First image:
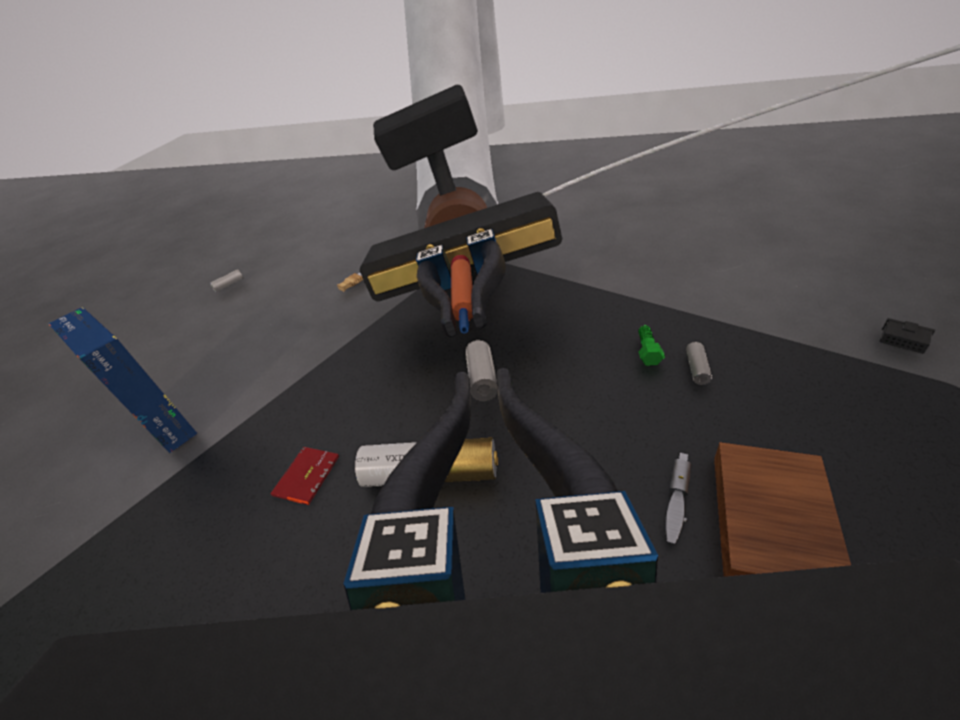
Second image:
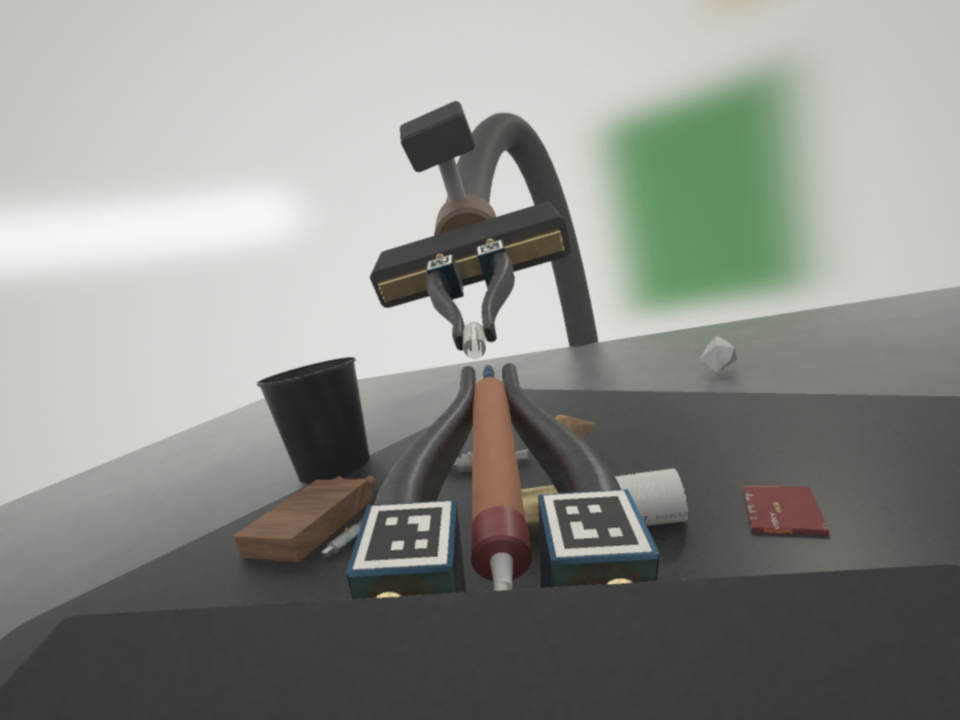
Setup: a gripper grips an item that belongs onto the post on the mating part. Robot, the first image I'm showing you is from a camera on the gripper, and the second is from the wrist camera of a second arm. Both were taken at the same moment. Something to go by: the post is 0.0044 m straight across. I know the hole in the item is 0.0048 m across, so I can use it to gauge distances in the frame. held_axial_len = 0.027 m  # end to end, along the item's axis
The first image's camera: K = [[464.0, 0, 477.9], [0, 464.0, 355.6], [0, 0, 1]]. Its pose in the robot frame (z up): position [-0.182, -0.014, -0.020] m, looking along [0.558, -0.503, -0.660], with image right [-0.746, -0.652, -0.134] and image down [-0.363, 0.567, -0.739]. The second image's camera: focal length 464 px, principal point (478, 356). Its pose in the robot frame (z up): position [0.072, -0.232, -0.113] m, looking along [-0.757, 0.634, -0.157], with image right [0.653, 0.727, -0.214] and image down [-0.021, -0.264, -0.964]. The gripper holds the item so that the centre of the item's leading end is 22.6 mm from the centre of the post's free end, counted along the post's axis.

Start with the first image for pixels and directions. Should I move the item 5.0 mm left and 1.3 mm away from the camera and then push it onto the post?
No. Tilt the item's rear end 3 deg toward the camera, pivoting on its leading end. Then make that move, and slide it straight on.
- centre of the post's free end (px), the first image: (464, 329)
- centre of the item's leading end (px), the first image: (477, 350)
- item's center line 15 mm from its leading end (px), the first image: (481, 371)
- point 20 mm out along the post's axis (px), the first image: (465, 351)
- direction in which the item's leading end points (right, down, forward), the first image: [-0.09, -0.52, 0.85]
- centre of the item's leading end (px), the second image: (474, 348)
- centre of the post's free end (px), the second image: (488, 368)
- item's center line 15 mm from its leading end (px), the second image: (474, 338)
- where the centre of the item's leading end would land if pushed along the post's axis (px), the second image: (474, 369)
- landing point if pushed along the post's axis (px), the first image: (475, 326)
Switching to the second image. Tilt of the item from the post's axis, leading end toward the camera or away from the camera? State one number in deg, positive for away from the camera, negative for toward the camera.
-3
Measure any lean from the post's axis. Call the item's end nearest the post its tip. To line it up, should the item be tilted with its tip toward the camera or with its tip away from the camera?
Tilt it 3° with its tip away from the camera.
